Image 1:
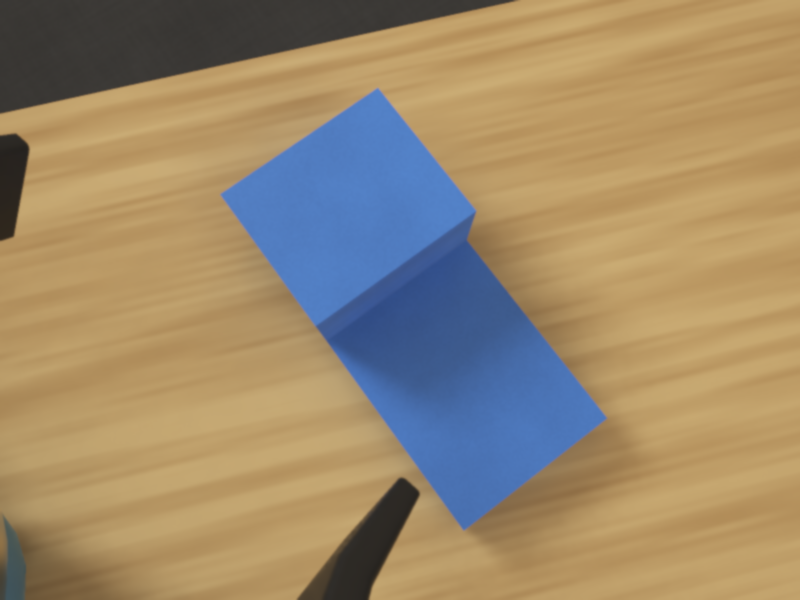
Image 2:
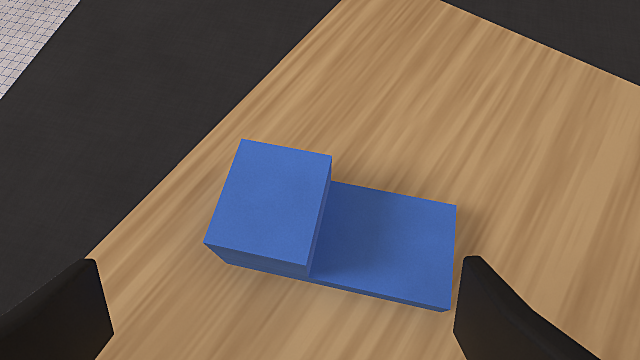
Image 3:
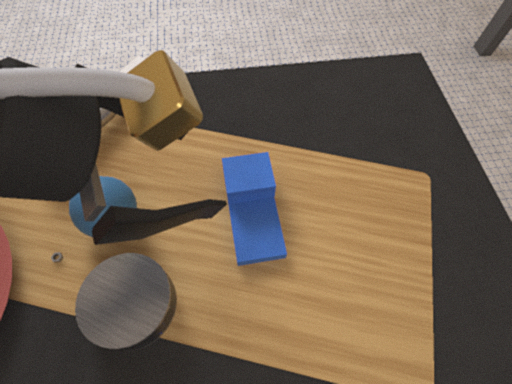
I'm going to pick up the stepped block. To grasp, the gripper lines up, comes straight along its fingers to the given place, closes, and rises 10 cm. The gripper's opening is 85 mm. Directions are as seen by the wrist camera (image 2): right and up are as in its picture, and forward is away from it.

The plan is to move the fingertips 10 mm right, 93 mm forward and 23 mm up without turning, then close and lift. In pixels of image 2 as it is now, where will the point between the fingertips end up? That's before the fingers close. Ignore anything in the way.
[320, 191]

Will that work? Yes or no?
No
